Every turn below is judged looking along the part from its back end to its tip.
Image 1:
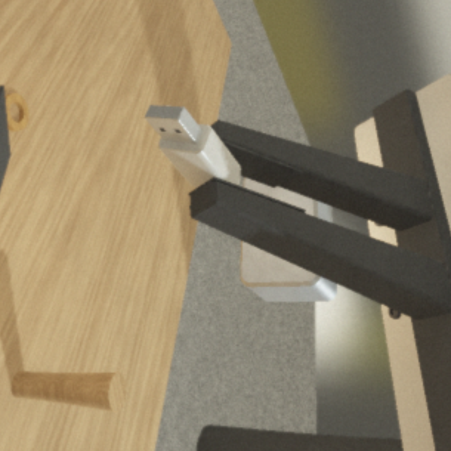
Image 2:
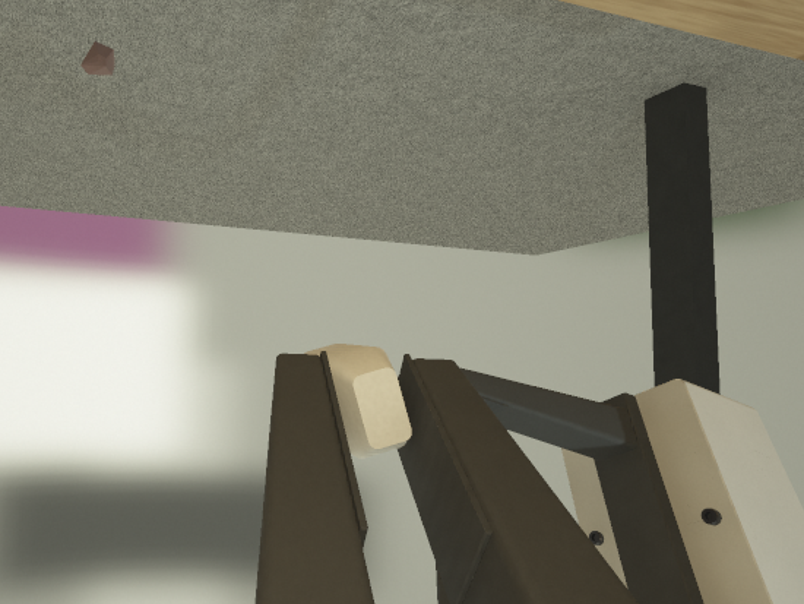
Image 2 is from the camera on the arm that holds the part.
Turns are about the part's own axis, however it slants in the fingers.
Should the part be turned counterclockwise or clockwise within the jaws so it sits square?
Clockwise
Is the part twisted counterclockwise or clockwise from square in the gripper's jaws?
Counterclockwise
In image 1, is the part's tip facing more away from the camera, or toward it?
Toward
